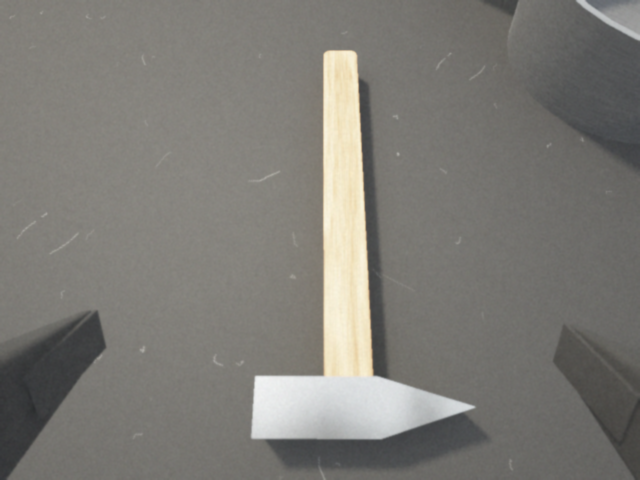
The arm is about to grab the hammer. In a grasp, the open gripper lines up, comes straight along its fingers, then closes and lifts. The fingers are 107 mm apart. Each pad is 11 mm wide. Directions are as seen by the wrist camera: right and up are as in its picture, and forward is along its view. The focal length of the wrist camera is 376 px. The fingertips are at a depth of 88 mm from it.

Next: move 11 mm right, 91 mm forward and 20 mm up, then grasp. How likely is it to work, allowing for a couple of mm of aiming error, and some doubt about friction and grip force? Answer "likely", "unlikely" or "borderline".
likely

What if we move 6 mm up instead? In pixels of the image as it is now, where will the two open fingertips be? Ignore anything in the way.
[102, 304] and [557, 318]
